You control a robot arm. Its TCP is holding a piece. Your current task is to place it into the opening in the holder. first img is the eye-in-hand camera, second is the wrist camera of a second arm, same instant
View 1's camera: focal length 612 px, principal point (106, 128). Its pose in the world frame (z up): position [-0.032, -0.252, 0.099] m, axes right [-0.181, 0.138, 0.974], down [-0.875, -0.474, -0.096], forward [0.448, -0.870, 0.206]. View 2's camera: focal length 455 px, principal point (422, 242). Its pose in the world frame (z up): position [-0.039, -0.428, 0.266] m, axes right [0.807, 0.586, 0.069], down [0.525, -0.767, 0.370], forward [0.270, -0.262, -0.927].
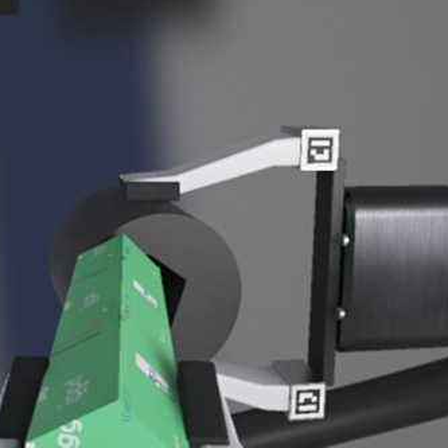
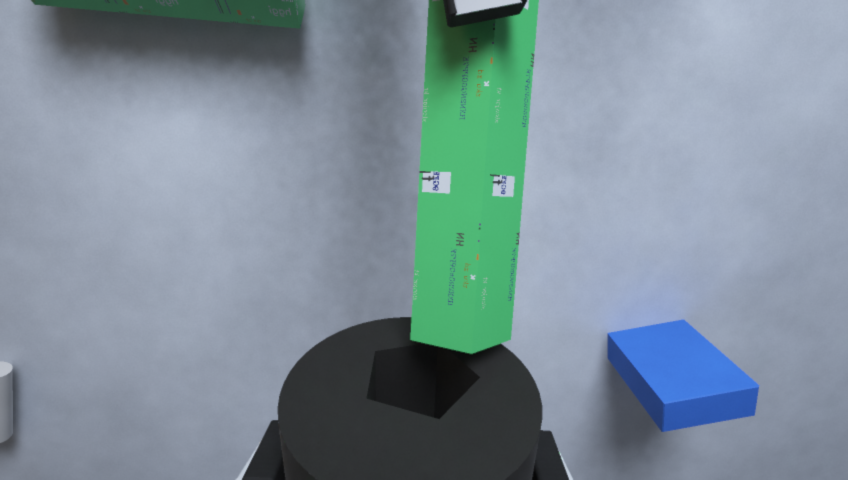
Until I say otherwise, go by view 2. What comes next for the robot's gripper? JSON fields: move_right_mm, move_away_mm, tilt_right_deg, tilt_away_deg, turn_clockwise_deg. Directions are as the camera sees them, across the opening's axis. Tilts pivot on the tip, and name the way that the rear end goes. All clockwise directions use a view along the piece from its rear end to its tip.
{"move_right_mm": -10.6, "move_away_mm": -14.8, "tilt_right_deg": 0, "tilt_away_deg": -17, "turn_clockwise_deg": -8}
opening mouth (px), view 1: (147, 296)
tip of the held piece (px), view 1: (116, 274)
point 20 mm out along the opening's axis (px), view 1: (165, 316)
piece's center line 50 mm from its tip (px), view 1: (113, 327)
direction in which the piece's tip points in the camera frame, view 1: [0.04, -0.08, 1.00]
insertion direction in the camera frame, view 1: [-0.25, -0.10, 0.96]
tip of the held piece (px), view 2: (457, 334)
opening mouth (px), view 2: (419, 375)
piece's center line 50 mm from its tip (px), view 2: (468, 172)
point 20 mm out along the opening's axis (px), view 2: (421, 315)
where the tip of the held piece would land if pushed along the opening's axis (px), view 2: (456, 346)
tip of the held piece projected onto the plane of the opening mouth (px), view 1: (113, 271)

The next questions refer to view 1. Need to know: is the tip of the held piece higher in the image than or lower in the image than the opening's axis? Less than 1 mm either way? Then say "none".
higher

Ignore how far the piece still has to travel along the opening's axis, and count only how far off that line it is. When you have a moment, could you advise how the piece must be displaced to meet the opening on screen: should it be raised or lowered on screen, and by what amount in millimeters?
Lowered, 11.5 mm
